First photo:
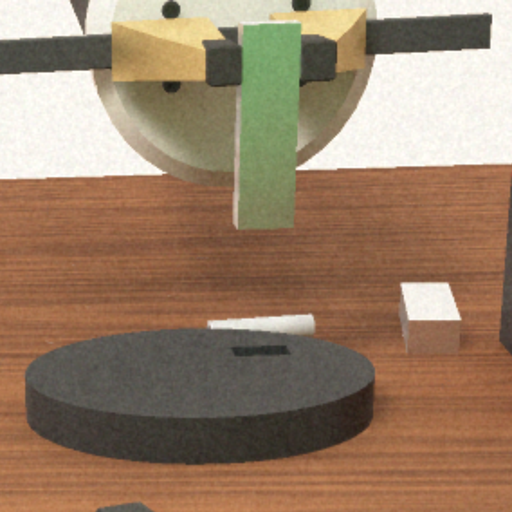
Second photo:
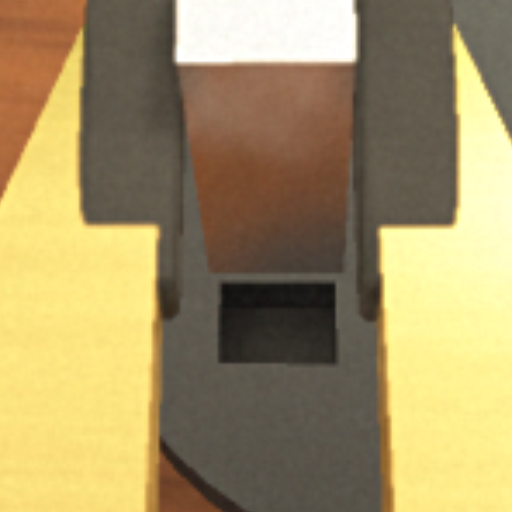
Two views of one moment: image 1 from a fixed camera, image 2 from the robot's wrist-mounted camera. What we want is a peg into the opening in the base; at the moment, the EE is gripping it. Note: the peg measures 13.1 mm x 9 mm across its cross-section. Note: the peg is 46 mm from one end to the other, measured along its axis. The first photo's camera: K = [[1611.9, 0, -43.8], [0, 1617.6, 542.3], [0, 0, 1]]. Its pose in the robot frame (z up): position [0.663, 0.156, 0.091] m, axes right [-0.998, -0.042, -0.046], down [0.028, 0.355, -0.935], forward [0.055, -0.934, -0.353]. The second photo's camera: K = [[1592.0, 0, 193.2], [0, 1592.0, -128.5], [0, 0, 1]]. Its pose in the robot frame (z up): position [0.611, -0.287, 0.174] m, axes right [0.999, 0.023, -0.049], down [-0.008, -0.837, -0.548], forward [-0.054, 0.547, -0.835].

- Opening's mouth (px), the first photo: (260, 350)
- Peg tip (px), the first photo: (263, 225)
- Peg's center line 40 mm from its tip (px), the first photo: (268, 48)
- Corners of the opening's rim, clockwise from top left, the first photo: (230, 347), (285, 345), (291, 354), (235, 356)
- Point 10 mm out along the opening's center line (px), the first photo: (261, 310)
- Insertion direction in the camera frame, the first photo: [0.05, 0.93, 0.35]
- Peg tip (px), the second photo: (276, 228)
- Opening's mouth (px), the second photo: (277, 322)
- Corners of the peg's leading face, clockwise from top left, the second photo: (210, 185), (341, 185), (343, 273), (209, 273)
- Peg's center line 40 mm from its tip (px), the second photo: (267, 42)
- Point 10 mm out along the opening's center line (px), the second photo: (276, 294)
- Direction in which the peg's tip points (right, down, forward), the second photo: [0.06, 0.55, 0.83]
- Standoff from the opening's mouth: 30 mm
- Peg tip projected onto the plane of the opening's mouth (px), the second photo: (277, 324)
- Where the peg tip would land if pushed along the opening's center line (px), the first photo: (260, 350)
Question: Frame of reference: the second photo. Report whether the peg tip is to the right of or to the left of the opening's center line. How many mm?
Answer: 0 mm
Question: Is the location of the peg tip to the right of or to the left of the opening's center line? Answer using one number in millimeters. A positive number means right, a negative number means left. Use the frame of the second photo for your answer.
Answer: 0
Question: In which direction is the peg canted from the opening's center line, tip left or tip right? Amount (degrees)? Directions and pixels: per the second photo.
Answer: Right, 1 degree
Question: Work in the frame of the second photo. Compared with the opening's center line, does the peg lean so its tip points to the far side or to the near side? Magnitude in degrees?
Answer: 0 degrees
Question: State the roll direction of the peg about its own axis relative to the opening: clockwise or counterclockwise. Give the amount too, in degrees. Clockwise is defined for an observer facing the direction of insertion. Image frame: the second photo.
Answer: 0 degrees
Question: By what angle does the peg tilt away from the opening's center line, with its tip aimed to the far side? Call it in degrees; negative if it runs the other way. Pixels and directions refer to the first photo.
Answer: 0
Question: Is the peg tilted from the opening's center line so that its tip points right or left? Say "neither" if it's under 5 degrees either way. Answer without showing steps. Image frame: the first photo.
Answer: neither
